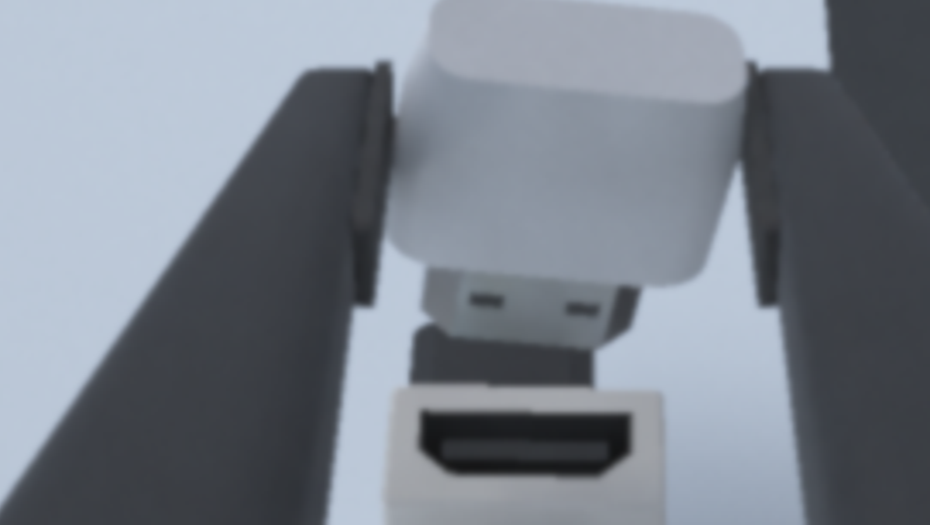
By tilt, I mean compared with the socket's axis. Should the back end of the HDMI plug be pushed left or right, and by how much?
Left, 9°
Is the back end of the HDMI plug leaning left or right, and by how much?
Right, 9°
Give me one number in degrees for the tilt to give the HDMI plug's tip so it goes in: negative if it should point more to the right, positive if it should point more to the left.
-9°
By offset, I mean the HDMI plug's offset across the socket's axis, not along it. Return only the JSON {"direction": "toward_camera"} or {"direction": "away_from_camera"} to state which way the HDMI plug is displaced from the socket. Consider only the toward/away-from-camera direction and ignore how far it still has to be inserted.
{"direction": "away_from_camera"}
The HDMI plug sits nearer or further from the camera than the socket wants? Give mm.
Further, 3 mm.
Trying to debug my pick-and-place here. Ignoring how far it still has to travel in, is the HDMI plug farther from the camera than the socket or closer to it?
Farther
